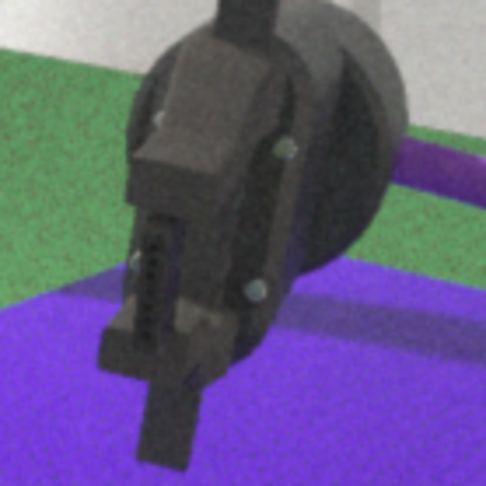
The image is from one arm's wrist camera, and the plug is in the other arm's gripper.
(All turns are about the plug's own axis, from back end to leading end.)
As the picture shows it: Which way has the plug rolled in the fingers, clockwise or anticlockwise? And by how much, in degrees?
4.3 degrees anticlockwise

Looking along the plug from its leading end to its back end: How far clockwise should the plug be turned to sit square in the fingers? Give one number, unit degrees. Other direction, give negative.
+4.3

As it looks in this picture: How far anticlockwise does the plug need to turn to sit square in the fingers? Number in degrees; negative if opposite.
-4.3
